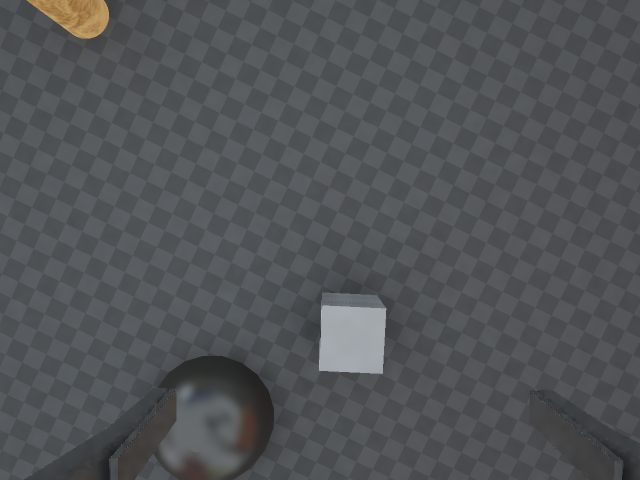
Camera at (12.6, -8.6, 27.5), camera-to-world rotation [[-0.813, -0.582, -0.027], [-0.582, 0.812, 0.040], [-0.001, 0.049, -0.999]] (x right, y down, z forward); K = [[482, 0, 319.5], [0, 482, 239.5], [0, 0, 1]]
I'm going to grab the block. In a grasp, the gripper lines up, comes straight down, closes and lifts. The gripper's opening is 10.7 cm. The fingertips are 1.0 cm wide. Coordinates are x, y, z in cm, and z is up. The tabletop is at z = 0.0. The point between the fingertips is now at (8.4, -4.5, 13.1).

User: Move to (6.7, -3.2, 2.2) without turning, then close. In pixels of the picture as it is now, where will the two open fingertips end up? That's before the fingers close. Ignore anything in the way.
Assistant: (251, 362) and (451, 362)

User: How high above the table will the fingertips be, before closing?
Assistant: 2.2 cm

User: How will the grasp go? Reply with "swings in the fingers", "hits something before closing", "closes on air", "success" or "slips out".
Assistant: success
